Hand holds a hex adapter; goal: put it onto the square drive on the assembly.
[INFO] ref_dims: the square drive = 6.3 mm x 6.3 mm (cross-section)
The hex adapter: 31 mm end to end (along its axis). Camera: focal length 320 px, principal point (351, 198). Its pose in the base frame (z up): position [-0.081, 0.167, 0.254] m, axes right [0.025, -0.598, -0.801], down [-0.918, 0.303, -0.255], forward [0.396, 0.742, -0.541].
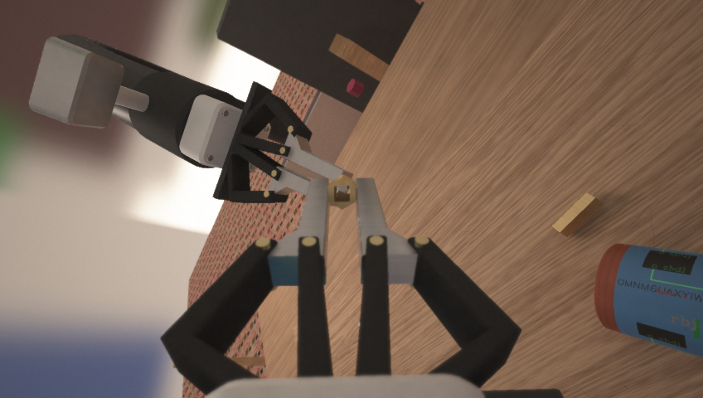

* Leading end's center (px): (343, 187)
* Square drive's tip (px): (340, 194)
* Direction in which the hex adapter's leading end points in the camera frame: [-0.01, -0.13, 0.99]
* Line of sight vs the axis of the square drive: 6°
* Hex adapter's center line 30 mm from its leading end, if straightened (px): (343, 192)
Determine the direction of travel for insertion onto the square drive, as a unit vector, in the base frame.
[0.50, 0.72, -0.49]
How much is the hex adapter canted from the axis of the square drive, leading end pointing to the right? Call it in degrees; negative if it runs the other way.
1
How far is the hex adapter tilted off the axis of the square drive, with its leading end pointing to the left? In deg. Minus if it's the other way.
-1
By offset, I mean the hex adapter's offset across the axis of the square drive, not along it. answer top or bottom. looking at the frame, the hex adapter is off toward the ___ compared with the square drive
top
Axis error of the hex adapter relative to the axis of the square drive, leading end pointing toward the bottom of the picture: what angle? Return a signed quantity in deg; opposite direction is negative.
-1
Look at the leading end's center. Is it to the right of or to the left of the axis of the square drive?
Right
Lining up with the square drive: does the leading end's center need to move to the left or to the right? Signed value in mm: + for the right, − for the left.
-1.7
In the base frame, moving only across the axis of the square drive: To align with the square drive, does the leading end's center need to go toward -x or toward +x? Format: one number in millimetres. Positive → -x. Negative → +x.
3.4
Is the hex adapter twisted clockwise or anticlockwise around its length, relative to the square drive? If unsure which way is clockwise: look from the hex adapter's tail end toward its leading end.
Anticlockwise
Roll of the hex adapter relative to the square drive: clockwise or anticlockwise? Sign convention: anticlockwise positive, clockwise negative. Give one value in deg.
21
